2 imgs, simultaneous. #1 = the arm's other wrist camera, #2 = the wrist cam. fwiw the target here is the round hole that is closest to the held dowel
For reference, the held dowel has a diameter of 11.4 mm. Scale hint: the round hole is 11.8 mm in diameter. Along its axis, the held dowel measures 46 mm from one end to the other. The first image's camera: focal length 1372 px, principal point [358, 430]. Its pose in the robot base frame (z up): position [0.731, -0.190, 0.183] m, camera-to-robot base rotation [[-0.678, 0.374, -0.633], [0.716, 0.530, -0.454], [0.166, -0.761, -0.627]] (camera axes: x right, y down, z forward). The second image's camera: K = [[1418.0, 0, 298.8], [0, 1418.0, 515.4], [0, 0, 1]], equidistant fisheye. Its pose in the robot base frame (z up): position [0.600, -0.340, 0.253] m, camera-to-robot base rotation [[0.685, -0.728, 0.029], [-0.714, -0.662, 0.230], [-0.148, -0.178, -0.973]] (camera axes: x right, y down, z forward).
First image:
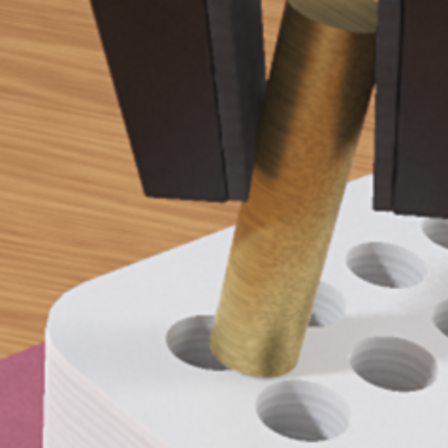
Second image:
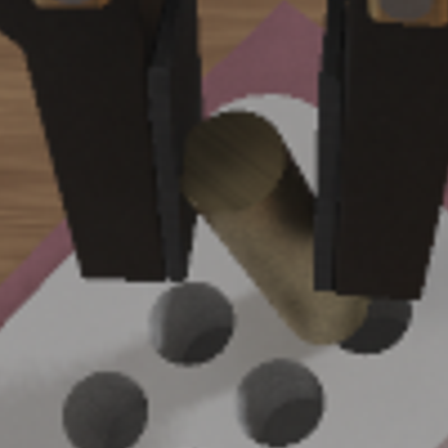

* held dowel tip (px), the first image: [254, 349]
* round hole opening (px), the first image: [212, 342]
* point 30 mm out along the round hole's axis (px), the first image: [239, 128]
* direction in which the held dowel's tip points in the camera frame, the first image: [-0.24, 0.75, 0.62]
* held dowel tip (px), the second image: [325, 303]
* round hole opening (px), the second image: [366, 311]
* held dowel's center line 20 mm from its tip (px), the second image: [289, 249]
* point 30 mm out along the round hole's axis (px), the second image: [338, 225]
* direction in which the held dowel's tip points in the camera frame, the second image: [0.23, 0.17, 0.96]
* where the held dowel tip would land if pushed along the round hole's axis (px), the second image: [326, 304]
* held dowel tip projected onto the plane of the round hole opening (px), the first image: [253, 352]
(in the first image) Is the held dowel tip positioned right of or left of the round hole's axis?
right
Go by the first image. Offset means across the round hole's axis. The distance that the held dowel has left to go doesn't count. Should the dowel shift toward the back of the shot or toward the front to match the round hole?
Toward the back
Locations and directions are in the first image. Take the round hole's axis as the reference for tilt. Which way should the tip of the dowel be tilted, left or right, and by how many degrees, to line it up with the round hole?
Right, 4.5 degrees
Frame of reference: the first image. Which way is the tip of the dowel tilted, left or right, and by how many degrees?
Left, 4.5 degrees
